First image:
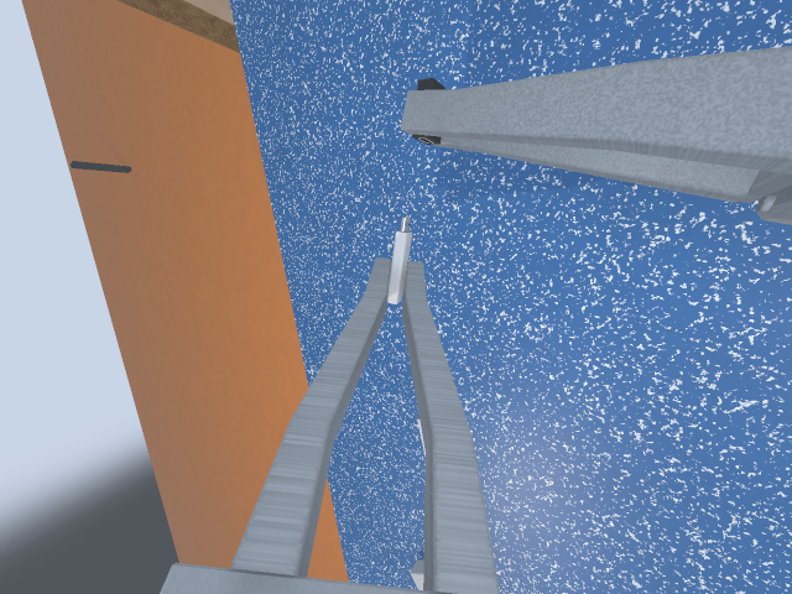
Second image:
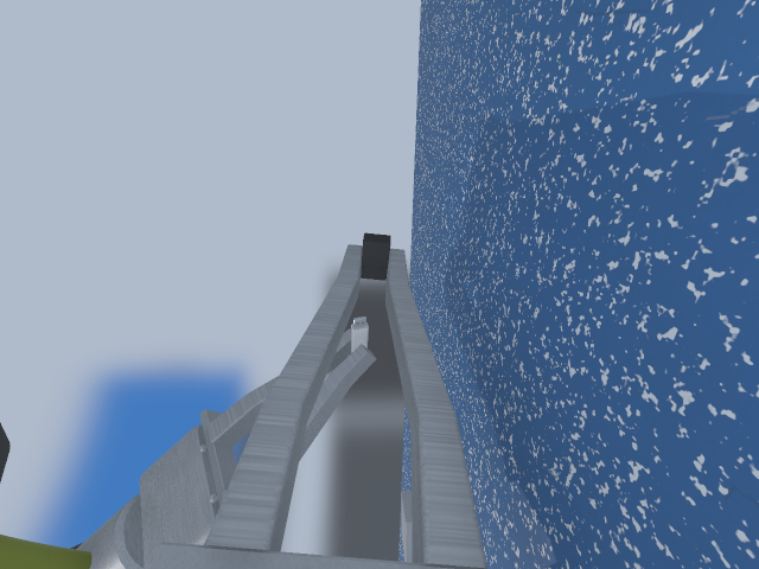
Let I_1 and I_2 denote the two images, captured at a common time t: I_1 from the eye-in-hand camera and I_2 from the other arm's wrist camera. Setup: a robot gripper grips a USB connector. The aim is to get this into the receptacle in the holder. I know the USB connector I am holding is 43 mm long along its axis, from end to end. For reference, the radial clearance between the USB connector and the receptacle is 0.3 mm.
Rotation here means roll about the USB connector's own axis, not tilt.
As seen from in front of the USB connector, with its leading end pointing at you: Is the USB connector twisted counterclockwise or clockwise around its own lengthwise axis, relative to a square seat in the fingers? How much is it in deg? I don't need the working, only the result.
clockwise, 17 degrees

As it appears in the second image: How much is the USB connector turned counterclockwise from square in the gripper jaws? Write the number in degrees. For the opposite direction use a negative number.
-17

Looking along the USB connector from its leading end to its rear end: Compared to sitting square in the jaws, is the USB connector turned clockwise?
yes
